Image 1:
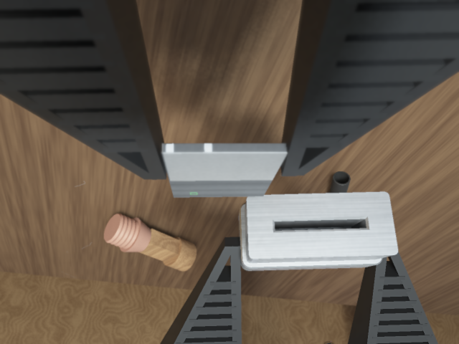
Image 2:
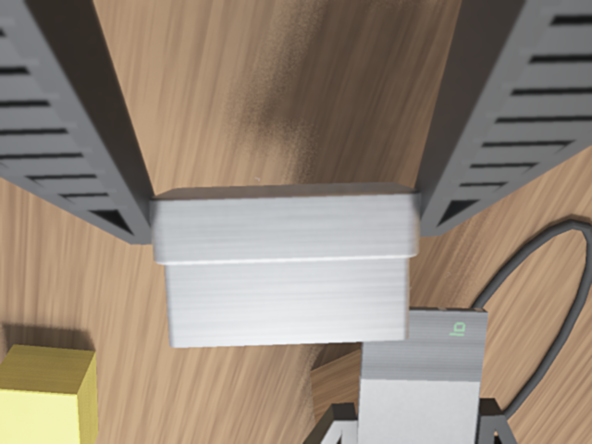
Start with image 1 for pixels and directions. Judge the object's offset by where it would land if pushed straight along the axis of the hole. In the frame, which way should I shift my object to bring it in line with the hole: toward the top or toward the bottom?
bottom
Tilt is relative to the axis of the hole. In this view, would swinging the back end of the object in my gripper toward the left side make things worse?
No
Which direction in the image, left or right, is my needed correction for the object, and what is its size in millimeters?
Right, 27.1 mm
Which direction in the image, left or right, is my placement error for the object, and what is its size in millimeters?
Left, 27.1 mm
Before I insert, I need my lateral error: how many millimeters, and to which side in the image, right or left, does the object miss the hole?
27.1 mm, left
